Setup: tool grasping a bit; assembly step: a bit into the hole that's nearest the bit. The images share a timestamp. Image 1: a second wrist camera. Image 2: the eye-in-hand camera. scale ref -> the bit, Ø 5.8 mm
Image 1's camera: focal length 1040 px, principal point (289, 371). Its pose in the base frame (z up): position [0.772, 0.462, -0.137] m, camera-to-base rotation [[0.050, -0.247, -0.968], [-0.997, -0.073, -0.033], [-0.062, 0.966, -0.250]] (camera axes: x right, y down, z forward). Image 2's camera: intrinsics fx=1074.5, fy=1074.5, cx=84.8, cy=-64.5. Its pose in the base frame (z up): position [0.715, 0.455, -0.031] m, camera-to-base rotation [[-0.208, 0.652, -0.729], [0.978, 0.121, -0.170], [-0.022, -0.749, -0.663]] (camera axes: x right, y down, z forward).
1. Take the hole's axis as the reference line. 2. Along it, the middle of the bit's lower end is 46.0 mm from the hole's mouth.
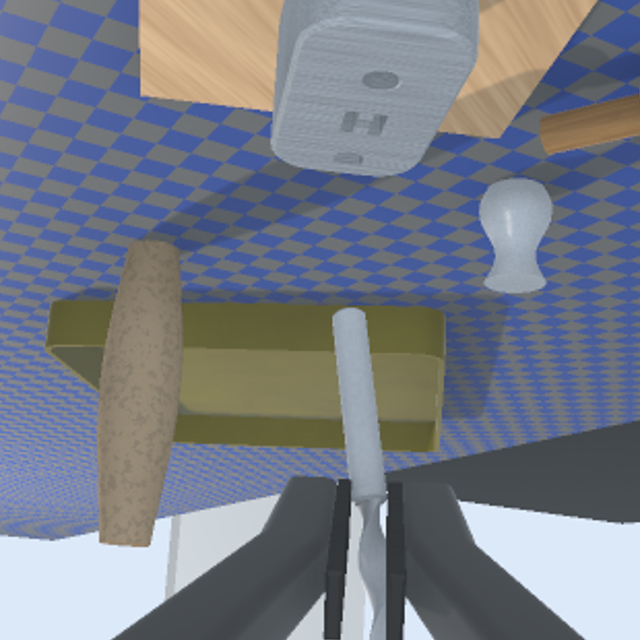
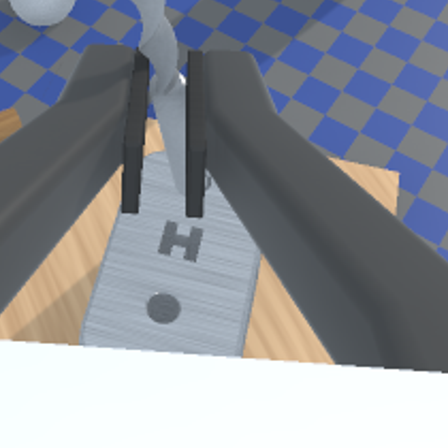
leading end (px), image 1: (348, 313)
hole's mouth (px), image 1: (380, 81)
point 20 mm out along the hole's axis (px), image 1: (376, 180)
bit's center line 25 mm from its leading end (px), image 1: (363, 448)
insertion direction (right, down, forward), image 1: [0.06, -0.97, 0.25]
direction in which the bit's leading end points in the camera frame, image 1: [-0.08, -0.91, 0.41]
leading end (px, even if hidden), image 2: (191, 183)
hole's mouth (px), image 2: (163, 307)
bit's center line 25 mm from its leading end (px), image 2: (174, 113)
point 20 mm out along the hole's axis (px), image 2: (165, 254)
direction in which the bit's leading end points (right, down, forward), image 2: [0.18, 0.63, 0.76]
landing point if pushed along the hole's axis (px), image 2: (181, 315)
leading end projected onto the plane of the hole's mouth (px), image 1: (360, 77)
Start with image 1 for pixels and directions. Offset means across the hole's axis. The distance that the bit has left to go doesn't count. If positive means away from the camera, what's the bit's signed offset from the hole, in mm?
-1.4 mm
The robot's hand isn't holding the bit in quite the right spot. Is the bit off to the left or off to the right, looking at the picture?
It's off to the left.
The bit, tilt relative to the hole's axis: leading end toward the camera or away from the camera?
away
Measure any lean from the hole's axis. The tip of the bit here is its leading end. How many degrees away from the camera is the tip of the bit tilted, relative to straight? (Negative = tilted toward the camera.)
10°
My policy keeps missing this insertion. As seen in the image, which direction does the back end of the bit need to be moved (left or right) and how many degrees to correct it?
Left, 8 degrees
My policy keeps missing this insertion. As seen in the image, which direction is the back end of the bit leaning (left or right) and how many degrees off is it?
Right, 8 degrees
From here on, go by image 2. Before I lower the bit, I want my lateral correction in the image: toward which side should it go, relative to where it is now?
The left.
